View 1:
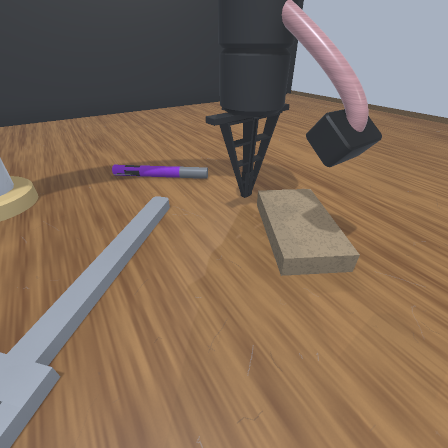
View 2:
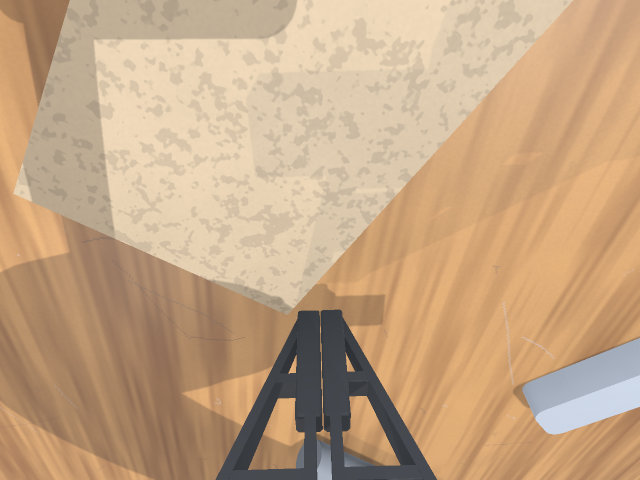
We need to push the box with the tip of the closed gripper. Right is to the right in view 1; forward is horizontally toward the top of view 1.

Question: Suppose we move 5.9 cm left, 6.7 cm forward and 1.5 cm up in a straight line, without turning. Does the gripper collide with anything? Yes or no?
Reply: No
